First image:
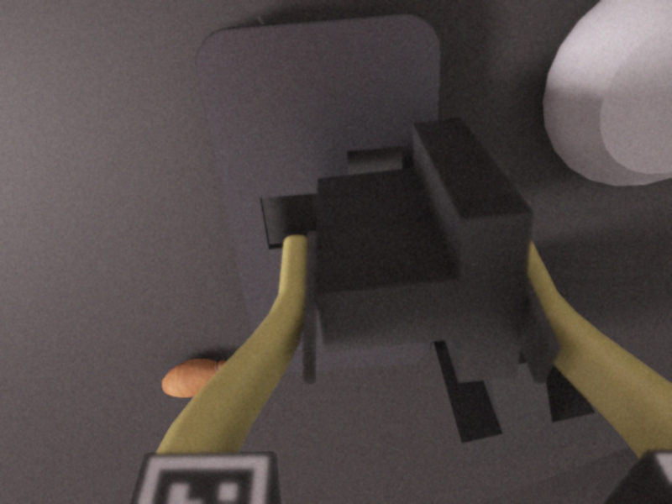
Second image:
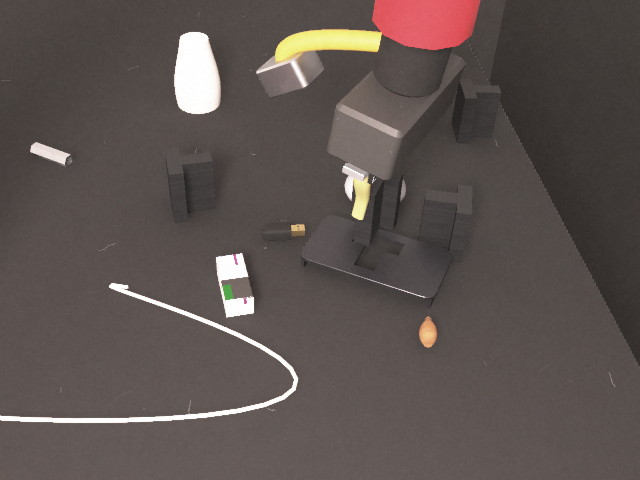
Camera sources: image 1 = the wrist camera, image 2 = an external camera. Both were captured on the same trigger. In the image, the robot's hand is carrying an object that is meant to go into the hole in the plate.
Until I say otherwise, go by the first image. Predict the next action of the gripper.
Roll the object 2° clockwise, as seen from its tail end. Move the object 0.0169 m to the left and 0.0090 m away from the viewer. Then slide it straight in.

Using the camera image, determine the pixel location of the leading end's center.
(389, 193)

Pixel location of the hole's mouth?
(333, 218)

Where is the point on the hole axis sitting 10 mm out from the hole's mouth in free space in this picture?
(334, 235)

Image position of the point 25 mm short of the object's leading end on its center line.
(401, 239)

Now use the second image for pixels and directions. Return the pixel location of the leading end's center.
(368, 230)

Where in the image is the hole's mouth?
(372, 252)

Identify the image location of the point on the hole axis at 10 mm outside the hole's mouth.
(373, 243)

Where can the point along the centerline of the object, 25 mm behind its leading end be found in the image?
(371, 207)

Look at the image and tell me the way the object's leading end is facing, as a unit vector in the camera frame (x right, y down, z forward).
[-0.04, 0.75, 0.66]

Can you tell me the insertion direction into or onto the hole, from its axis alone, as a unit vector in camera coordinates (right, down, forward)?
[-0.04, 0.75, 0.66]

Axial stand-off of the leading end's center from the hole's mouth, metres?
0.0074 m

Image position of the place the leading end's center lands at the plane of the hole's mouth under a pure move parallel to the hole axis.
(368, 237)

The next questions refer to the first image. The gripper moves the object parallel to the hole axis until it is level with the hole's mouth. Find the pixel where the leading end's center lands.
(386, 183)
